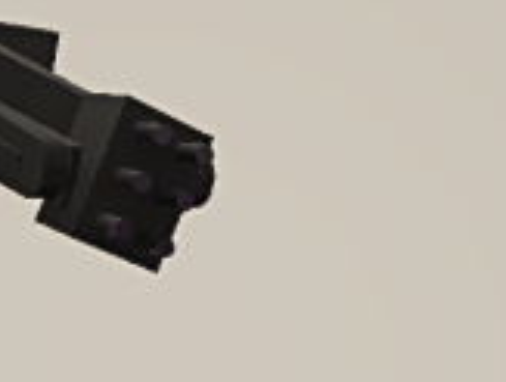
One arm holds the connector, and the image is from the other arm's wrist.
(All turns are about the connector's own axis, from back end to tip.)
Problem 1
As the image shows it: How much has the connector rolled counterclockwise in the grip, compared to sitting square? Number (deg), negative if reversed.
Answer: -18

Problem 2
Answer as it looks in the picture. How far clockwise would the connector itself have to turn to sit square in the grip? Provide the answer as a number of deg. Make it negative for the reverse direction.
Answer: -18
